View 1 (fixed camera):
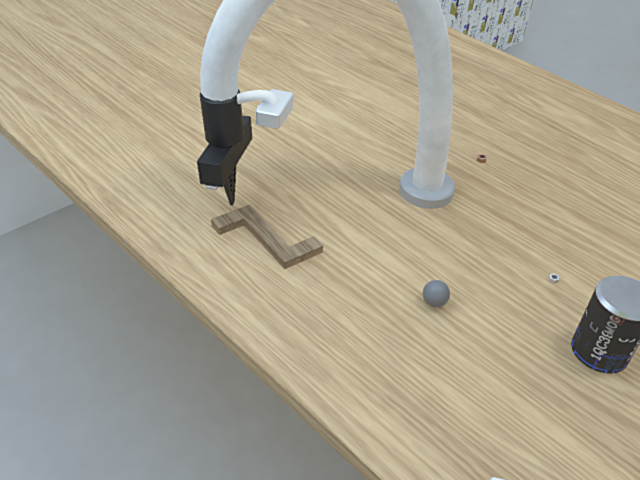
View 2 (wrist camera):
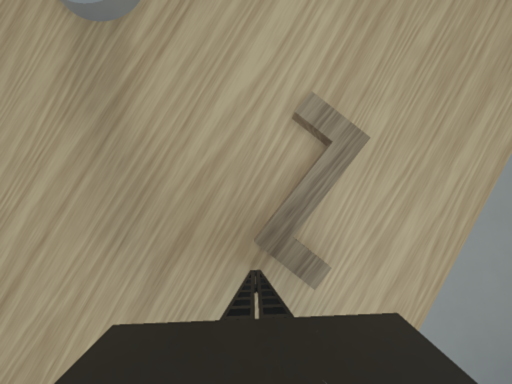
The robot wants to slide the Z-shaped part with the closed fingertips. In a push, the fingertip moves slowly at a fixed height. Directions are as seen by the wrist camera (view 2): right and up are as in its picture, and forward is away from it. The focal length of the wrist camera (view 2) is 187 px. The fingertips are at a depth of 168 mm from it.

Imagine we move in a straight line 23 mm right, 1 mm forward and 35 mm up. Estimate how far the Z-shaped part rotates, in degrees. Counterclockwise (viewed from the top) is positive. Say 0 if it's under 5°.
0
